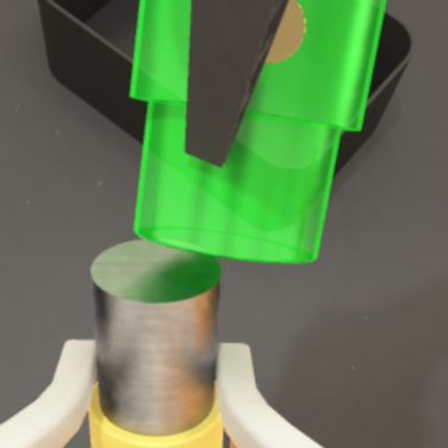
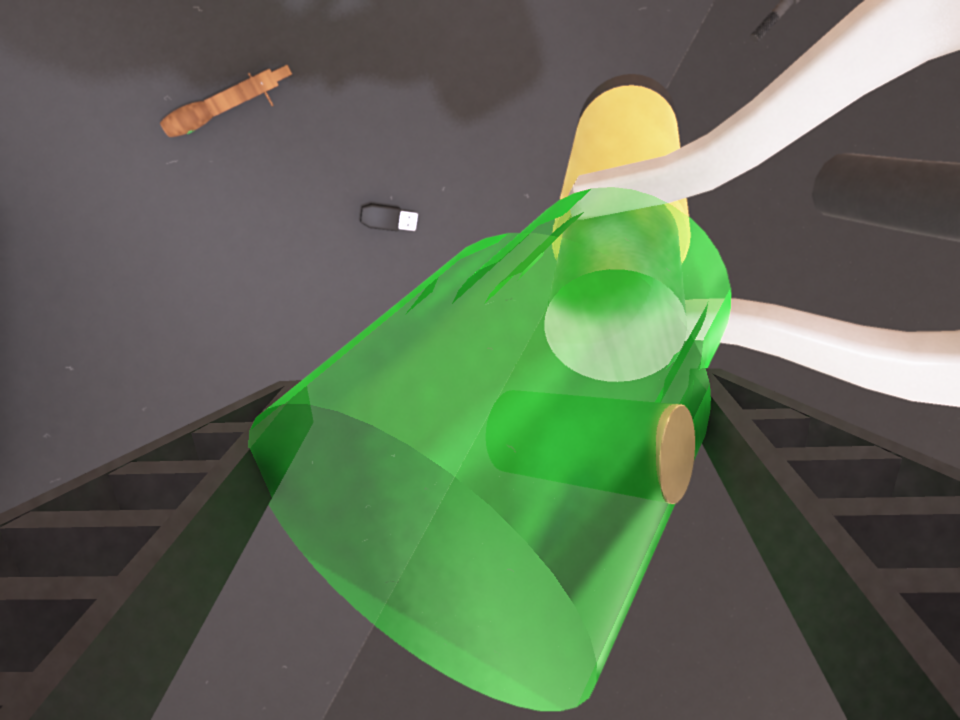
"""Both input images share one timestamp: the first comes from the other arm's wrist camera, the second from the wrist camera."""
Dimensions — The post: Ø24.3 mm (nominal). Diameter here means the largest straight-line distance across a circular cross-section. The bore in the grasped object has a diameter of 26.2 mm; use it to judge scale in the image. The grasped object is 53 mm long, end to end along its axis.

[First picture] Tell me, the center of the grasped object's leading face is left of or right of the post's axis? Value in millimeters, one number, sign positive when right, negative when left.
+12.4
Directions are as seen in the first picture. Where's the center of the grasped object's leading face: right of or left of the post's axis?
Right
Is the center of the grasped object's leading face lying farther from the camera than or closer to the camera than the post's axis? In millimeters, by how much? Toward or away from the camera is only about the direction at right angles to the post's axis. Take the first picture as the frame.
3.8 mm closer
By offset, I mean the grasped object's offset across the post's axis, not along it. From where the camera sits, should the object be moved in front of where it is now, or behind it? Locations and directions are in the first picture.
behind
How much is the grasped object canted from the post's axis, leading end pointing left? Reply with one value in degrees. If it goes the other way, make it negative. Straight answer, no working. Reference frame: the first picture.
+6
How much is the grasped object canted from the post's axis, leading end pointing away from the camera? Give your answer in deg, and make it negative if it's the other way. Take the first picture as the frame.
-19
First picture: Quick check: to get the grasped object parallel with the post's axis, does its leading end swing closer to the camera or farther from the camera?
Farther
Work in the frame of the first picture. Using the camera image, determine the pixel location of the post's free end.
(156,268)
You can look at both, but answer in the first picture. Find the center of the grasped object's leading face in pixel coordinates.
(225,243)
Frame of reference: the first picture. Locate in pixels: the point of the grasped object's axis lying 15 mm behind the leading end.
(238,156)
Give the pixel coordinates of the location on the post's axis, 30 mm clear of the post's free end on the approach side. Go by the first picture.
(155,106)
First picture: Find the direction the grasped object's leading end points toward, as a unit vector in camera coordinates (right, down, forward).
[-0.14, 0.95, 0.29]
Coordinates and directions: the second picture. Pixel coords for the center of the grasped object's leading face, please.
(618,290)
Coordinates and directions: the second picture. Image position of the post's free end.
(613,329)
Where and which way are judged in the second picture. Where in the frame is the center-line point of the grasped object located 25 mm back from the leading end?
(542,388)
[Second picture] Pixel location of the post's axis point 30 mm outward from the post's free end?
(605,460)
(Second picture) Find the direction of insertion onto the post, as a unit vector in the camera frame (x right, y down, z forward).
[0.21, -0.63, 0.75]
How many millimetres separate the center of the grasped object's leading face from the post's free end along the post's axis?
7.6 mm
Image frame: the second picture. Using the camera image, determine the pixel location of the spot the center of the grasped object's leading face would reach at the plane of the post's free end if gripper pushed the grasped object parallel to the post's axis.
(619,264)
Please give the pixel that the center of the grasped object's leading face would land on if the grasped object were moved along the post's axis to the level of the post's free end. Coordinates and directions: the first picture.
(223,280)
